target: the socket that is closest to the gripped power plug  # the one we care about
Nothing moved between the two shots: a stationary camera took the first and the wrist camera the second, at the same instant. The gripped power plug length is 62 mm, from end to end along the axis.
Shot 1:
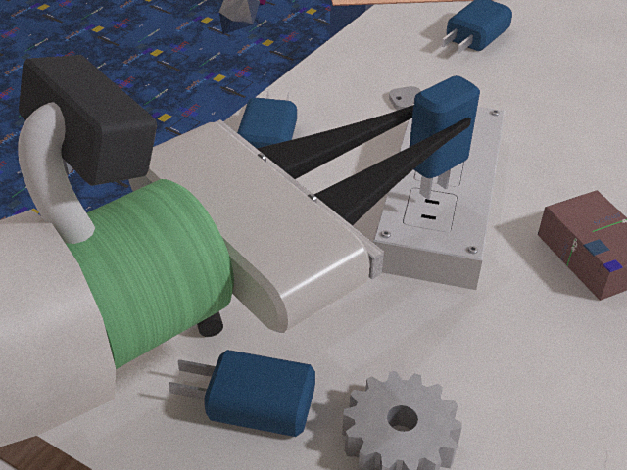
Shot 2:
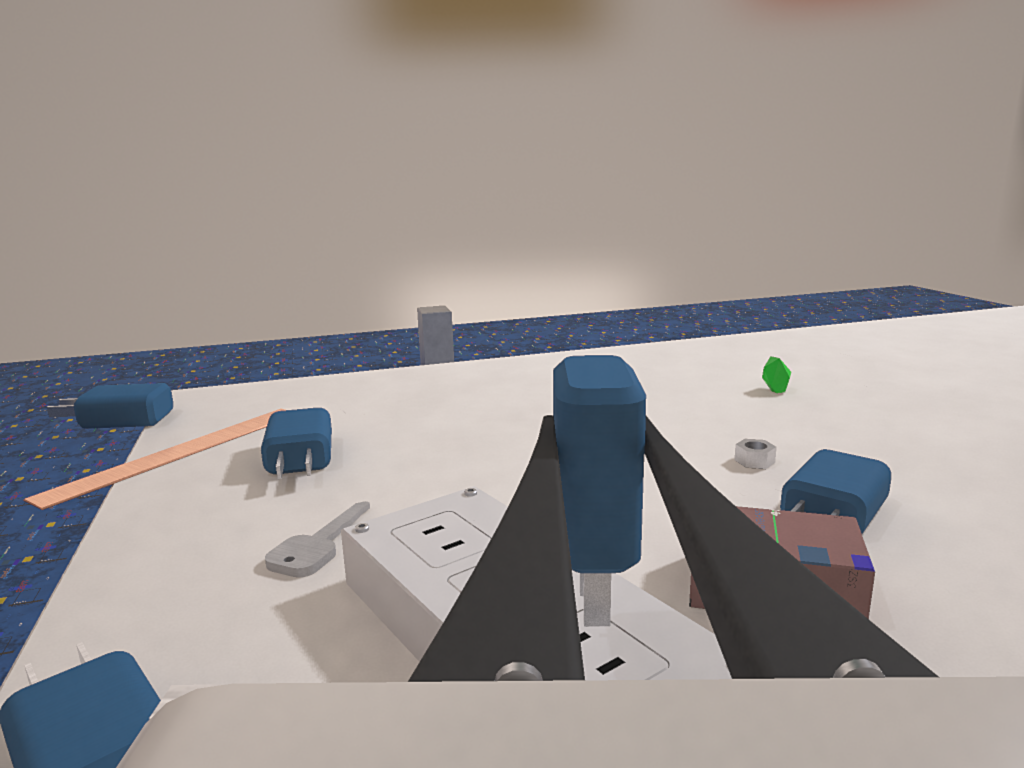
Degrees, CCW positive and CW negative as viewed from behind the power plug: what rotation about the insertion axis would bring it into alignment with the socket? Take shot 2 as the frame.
37°
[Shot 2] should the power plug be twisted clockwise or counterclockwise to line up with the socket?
counterclockwise
